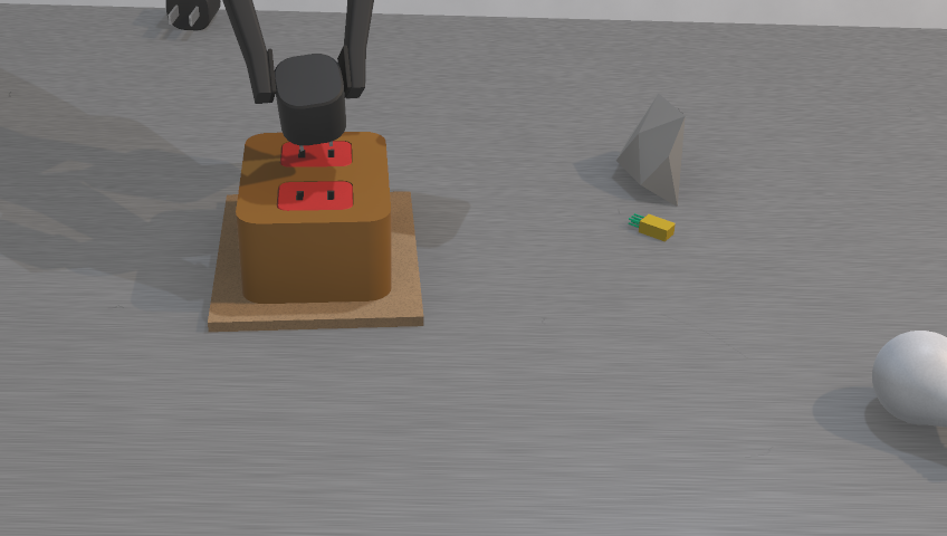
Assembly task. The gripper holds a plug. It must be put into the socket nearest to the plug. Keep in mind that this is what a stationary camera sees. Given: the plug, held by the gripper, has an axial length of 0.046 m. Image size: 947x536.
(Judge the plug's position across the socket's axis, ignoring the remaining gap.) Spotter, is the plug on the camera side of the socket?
Yes
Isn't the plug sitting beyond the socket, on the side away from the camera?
No
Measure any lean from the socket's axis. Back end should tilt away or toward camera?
away
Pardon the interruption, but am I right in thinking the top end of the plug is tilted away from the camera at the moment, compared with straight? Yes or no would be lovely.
No
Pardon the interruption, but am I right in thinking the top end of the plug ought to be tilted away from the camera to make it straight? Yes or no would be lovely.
Yes
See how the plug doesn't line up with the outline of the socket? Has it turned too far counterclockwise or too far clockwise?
counterclockwise
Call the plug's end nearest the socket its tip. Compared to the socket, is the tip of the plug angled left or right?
Right.
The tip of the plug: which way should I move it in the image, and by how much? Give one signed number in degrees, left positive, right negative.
2°
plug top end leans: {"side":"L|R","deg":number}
{"side":"L","deg":2}
